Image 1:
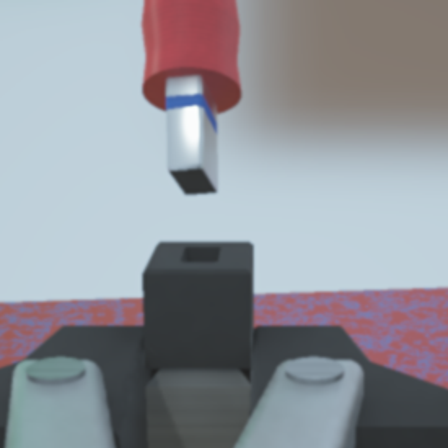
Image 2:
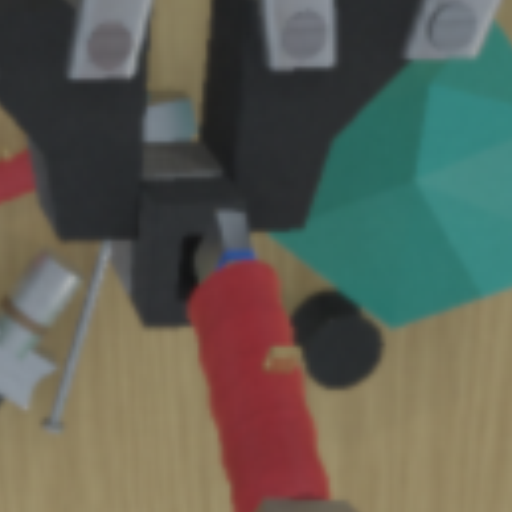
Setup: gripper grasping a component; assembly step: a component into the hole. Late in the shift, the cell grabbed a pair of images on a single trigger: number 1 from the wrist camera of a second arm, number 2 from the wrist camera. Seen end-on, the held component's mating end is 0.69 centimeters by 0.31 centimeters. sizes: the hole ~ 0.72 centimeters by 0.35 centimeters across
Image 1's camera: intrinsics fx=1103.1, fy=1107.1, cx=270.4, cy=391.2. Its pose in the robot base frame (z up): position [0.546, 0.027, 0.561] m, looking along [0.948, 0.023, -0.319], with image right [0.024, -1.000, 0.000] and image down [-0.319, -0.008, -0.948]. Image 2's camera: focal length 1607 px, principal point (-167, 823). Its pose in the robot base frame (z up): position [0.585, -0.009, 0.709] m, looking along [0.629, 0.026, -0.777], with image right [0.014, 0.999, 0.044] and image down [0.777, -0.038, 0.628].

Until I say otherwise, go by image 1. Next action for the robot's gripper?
Swing the component's back end 28° to the near side, pivoting on its leading end. Twist it 8° counterclockwise, as seen from its back end. Shift the component 0.5 mm right and 6.0 mm to the far side. Then guide it straight in.
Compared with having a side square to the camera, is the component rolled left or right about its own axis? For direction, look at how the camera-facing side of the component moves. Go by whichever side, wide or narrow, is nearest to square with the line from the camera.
left
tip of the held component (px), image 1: (193, 182)
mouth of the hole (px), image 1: (201, 254)
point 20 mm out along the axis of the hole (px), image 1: (196, 26)
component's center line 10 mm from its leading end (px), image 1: (191, 71)
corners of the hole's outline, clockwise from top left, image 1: (185, 246), (221, 246), (217, 262), (179, 262)
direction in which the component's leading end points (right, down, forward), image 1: [0.03, 0.99, -0.16]
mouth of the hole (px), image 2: (195, 268)
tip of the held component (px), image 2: (218, 235)
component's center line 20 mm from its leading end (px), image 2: (256, 395)
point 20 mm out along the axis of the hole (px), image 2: (240, 342)
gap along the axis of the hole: 7.4 mm
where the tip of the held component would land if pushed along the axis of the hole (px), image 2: (202, 211)
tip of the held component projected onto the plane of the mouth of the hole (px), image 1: (195, 267)
